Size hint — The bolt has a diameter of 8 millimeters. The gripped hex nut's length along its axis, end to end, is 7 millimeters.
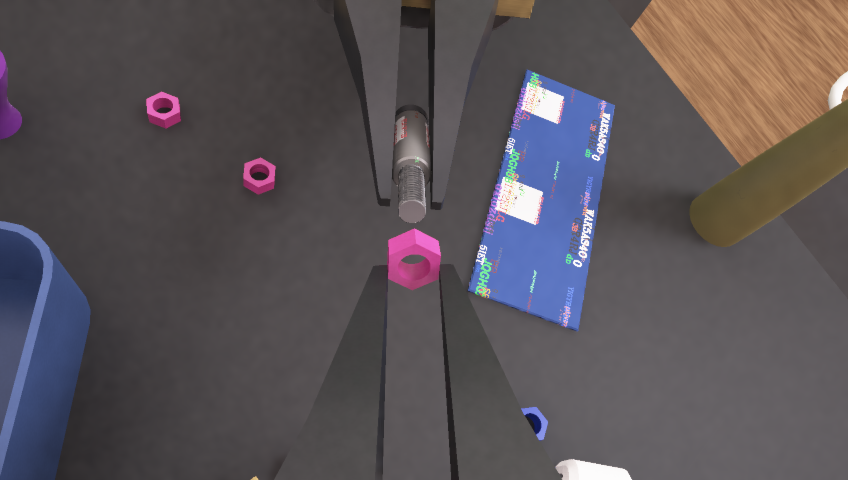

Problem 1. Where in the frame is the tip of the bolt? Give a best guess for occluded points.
(412, 212)
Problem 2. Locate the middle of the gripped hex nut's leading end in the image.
(412, 251)
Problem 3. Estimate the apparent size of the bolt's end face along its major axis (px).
28
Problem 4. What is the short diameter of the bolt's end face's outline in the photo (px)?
23
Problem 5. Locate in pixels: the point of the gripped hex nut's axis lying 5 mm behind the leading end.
(413, 263)
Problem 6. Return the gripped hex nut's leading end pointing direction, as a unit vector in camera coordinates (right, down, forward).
[-0.08, -0.58, 0.81]
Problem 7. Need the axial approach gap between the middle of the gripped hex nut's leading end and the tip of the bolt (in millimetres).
13.1
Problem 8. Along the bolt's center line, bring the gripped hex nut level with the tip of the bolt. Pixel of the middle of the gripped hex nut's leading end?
(412, 222)
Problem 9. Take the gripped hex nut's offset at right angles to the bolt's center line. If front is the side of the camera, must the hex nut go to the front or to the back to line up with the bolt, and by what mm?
To the front, 3.6 mm.
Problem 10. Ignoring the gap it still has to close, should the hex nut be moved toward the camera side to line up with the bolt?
Yes
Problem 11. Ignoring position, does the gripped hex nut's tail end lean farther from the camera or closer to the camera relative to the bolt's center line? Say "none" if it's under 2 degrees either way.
none
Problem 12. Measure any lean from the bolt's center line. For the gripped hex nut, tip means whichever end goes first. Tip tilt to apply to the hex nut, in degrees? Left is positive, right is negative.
-3°
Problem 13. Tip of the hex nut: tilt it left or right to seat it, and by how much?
Right by 3°
